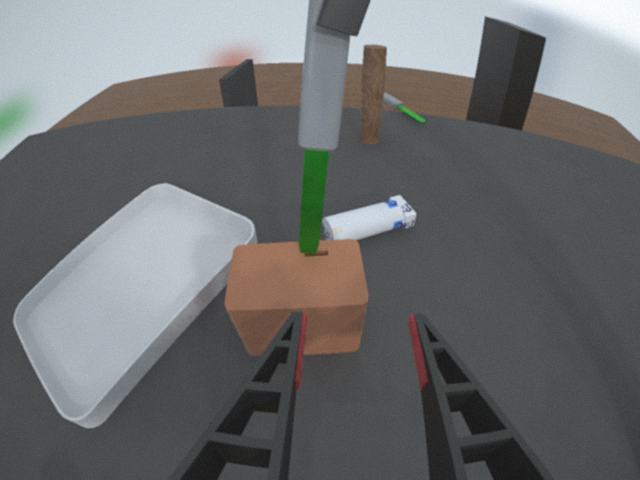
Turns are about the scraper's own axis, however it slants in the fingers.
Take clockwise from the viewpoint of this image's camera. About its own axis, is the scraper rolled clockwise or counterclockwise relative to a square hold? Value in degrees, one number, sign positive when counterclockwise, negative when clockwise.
-10

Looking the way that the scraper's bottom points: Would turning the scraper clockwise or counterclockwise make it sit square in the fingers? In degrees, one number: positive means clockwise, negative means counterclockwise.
-10
